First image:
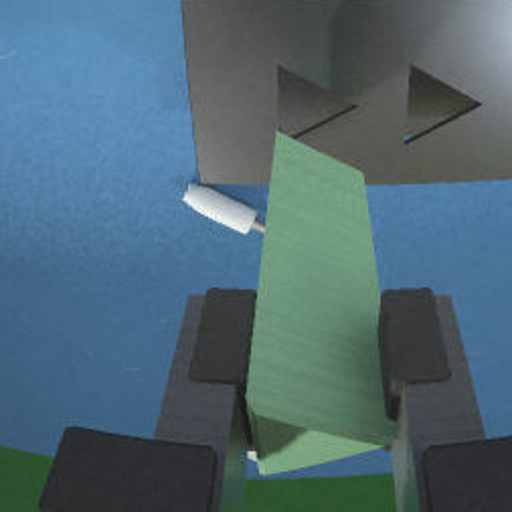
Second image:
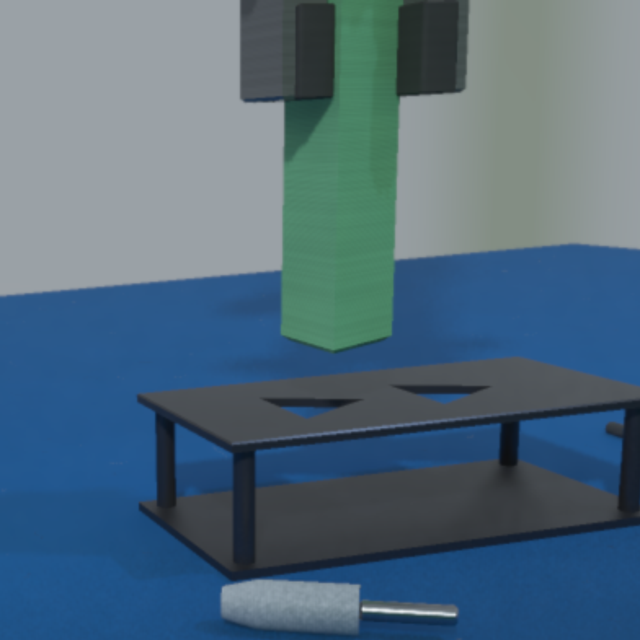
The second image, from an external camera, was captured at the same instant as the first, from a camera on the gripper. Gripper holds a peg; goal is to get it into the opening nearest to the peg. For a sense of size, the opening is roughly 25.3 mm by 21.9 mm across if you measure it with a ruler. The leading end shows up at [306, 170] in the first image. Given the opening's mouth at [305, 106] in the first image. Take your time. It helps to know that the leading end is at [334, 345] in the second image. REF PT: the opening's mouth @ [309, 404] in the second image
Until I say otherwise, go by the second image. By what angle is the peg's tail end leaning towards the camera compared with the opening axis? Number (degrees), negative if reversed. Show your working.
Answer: If it were straight, the peg would be seen about 80° from end-on
It's seen about 81° from end-on
Its tail end leans 81 - 80 = 1° away from the camera, so its leading end points towards the camera
Answer: -1
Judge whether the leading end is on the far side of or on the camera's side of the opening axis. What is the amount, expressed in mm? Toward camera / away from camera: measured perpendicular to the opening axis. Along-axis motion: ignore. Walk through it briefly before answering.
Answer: The second image: leading end at [334, 345], opening at [309, 404]
The first image: leading end at [306, 170], opening at [305, 106]
Let g be the gap along the axis, d the offset away from the second image's camera, and s the offset to the right in the second image
s ≈ 5.5 mm
In the second image it looks 13.7 mm out along the axis: 0.98 g + 0.21 d = 13.7
In the first image it looks 16.5 mm out along the axis: 0.45 g - 0.81 d + 0.38 s = 16.5
Solving: g = 15.9 mm, d = -9.0 mm
Answer: camera's side, 9.0 mm
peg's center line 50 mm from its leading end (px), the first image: [303, 317]
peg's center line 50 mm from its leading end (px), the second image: [340, 119]
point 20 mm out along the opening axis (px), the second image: [310, 321]
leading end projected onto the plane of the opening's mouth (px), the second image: [333, 413]
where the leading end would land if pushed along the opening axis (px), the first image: [307, 139]
